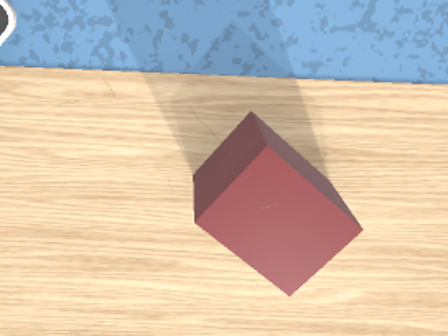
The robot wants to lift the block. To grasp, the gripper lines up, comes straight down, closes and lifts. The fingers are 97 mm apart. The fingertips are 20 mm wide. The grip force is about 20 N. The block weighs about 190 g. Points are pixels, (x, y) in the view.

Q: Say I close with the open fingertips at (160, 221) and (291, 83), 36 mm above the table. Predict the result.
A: It's held firmly, and lifts cleanly.
